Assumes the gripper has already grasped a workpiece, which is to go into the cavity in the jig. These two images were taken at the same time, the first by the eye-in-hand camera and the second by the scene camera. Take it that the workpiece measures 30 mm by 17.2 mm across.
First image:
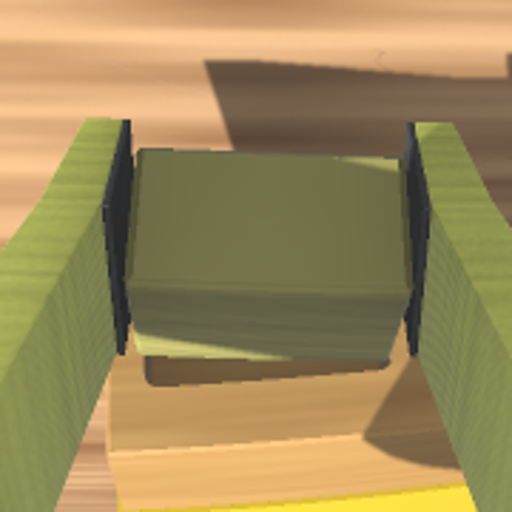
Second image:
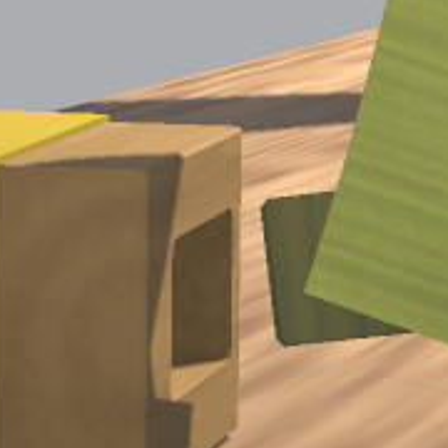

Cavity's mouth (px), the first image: (263, 317)
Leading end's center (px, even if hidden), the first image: (264, 297)
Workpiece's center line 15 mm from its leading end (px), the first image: (268, 239)
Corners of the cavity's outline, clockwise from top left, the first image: (142, 267), (372, 251), (393, 369), (144, 388)
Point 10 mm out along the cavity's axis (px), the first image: (262, 274)
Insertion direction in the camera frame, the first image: [-0.04, 0.71, 0.70]
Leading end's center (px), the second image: (297, 268)
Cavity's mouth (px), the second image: (202, 302)
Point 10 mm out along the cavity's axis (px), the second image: (284, 305)
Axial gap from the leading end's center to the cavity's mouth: 11 mm
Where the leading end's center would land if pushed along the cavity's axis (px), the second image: (203, 263)
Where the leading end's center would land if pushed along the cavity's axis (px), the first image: (265, 347)
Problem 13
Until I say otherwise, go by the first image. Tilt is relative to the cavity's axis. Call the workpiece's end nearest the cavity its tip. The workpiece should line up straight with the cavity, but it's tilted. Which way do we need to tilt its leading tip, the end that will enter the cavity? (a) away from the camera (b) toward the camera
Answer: b
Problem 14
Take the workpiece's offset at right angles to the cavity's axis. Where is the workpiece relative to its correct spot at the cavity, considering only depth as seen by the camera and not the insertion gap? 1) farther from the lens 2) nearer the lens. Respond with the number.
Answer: 2
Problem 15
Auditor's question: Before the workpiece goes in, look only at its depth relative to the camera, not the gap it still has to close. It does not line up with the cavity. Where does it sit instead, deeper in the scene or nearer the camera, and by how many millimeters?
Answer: Nearer the camera, 5 mm
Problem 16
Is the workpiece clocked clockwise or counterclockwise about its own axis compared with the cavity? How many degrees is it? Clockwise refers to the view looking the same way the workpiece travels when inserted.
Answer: 5.4° clockwise
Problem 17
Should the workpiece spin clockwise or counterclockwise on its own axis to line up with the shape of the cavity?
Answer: Counterclockwise
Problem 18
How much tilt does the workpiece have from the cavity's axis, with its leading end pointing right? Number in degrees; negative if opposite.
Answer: -2.5
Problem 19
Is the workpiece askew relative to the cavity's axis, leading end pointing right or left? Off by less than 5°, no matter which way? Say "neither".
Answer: neither
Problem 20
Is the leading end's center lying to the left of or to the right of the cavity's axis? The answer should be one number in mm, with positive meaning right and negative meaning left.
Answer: 0
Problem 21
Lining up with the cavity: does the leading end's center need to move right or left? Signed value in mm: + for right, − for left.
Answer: 0
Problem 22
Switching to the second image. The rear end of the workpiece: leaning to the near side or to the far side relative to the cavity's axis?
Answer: Near side
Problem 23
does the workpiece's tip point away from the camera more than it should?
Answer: yes
